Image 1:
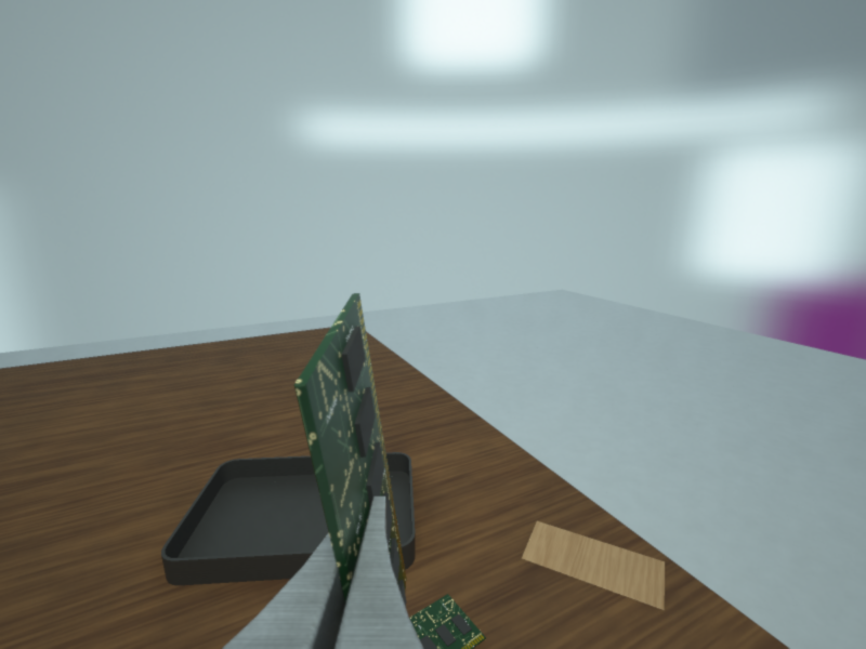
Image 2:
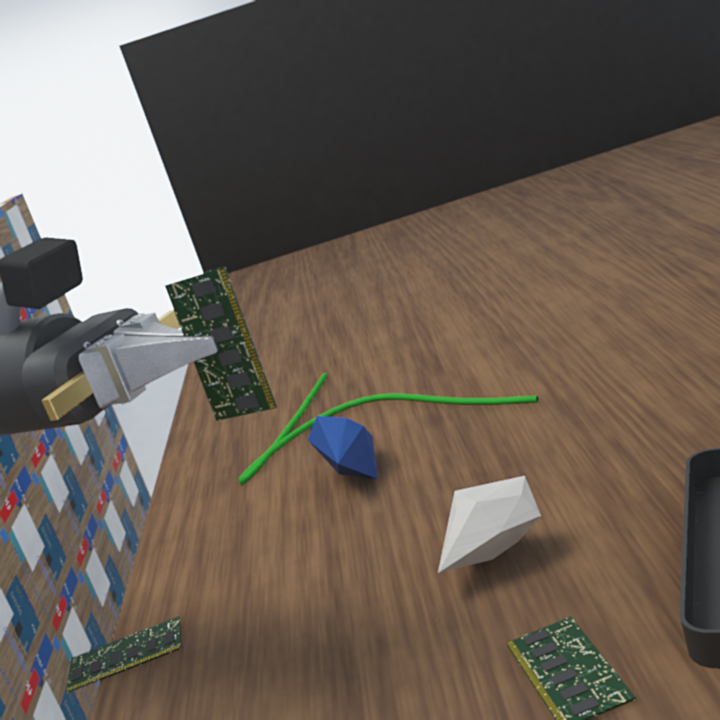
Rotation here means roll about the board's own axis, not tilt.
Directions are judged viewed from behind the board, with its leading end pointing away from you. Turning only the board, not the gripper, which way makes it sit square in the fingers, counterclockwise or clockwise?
Clockwise

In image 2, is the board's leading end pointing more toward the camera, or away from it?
Toward
